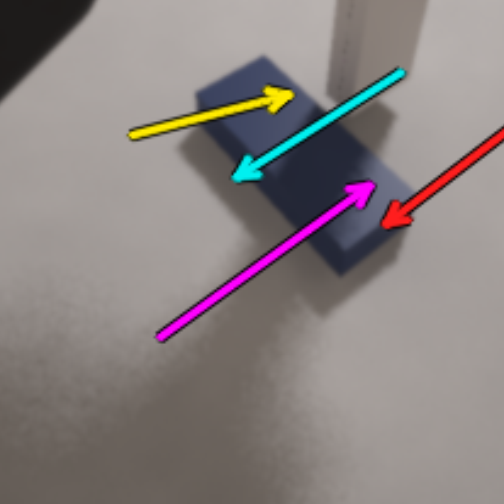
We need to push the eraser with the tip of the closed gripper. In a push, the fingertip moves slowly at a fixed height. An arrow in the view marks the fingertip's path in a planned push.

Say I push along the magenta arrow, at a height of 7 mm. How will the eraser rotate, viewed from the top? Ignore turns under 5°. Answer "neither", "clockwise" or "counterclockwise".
counterclockwise
